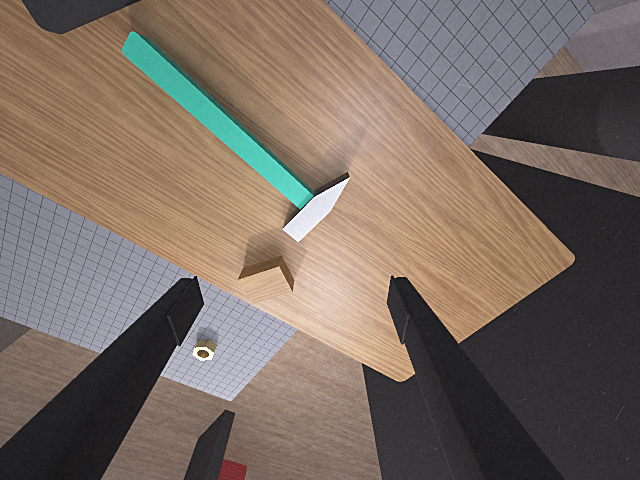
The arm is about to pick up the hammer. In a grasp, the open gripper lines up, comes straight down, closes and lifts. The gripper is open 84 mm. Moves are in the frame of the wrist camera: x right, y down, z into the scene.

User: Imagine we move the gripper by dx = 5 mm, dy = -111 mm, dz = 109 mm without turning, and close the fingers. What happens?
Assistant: A finger hits the hammer on the way in.
